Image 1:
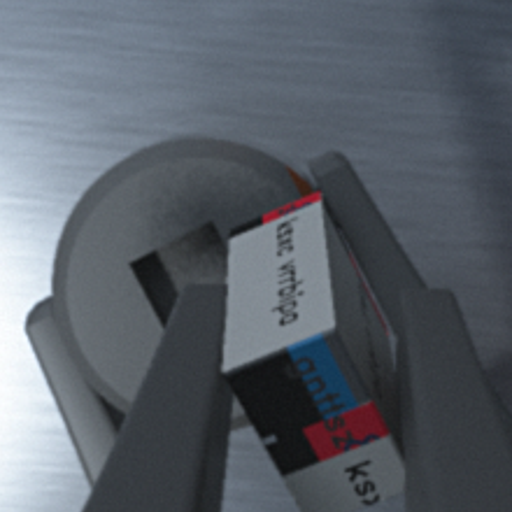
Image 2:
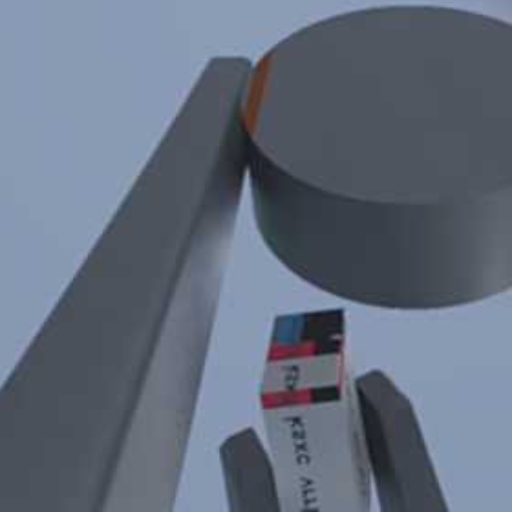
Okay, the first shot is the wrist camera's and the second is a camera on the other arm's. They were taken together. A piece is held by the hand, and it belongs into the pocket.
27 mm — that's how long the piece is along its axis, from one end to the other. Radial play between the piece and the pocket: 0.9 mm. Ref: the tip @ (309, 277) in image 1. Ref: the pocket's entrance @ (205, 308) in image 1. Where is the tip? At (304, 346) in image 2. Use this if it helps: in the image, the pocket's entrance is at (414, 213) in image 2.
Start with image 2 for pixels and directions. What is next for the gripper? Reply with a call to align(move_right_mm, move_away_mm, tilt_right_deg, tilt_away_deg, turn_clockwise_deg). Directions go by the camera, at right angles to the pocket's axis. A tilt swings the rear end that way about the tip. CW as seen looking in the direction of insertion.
align(14.3, -2.8, -6, 17, -2)

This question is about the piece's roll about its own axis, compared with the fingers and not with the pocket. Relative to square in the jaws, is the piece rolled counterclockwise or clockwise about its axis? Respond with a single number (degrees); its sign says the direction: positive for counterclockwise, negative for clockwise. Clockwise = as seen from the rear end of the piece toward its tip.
+25

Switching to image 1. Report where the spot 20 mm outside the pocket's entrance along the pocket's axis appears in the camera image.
(194, 346)

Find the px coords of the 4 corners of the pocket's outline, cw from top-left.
(128, 263), (212, 220), (282, 354), (199, 396)

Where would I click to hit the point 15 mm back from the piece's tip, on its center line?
(315, 355)

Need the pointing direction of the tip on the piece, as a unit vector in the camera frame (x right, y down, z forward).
[-0.01, -0.38, 0.92]

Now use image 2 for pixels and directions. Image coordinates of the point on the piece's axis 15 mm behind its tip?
(321, 446)

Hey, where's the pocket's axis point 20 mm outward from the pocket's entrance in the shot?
(415, 335)

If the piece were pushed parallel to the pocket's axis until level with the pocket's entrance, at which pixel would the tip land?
(292, 203)

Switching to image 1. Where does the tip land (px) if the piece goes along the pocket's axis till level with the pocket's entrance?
(304, 243)
